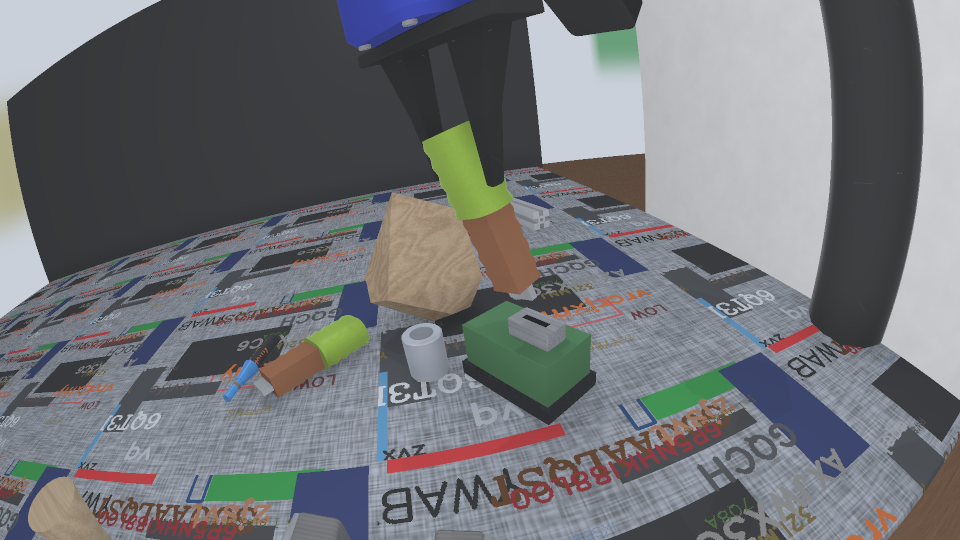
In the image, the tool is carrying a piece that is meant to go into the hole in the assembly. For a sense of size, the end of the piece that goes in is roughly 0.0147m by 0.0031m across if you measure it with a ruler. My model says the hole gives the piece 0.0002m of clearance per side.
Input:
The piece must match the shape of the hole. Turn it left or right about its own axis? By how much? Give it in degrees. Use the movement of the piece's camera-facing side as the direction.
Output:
0°

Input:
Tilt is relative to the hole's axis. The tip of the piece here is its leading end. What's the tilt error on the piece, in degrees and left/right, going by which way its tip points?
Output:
17° right

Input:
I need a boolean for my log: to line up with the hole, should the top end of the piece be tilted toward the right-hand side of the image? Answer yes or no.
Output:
yes

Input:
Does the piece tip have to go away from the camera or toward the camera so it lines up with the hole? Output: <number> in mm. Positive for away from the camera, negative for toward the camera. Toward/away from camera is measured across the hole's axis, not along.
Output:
1.3

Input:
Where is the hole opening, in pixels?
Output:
(536, 320)

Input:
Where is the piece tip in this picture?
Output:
(523, 297)

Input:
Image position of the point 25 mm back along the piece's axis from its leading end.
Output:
(502, 248)

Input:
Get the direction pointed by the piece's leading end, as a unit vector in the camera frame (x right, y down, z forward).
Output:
[0.40, 0.85, 0.35]

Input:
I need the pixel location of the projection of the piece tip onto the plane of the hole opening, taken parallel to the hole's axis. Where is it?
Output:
(525, 323)
